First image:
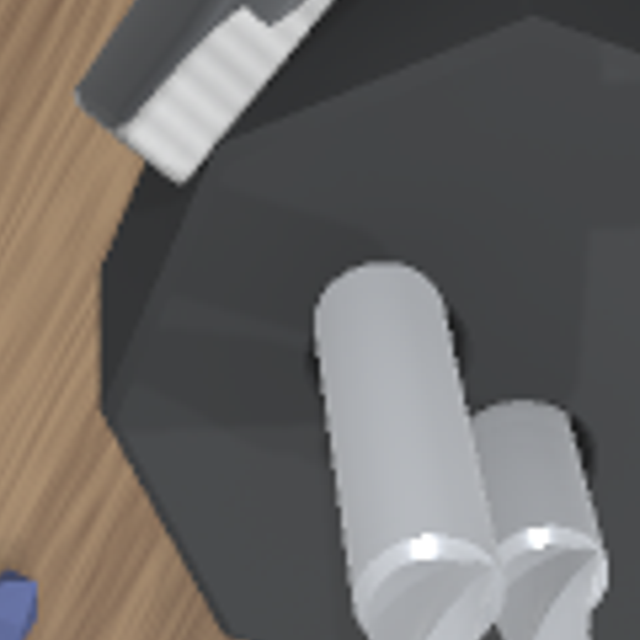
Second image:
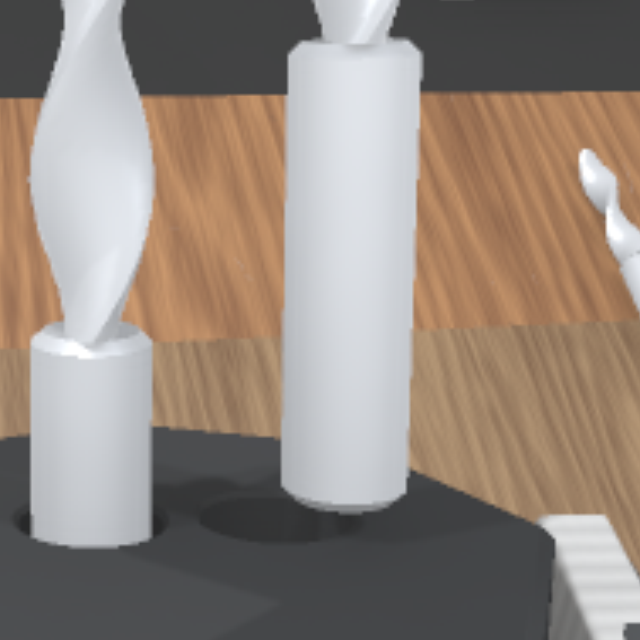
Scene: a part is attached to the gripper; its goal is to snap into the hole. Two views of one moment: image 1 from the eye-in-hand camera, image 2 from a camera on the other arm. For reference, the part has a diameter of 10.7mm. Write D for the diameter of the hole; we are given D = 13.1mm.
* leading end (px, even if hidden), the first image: x=378, y=312
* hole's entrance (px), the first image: x=388, y=358
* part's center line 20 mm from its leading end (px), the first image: x=402, y=450
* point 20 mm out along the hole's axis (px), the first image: x=411, y=492
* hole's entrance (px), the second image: x=272, y=515
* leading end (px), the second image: x=343, y=496
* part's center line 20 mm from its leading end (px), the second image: x=348, y=271
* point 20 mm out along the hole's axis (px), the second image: x=279, y=298
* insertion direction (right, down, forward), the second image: [0.02, 0.97, 0.23]
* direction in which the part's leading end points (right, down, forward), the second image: [0.03, 0.97, 0.22]
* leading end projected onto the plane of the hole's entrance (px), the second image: x=341, y=528
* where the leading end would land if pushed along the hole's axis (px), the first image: x=374, y=294
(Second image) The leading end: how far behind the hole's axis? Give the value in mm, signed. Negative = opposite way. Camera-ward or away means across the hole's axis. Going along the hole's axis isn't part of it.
-2.2
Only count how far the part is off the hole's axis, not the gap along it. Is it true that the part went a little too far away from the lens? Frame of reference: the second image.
No
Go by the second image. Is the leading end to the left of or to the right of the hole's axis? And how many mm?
6.0 mm right
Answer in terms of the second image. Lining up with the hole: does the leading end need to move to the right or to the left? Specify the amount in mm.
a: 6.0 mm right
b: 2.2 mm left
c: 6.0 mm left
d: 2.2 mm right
c
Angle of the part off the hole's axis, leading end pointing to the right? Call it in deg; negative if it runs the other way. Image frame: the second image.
1
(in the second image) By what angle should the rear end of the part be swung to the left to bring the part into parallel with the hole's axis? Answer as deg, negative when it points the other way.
-1
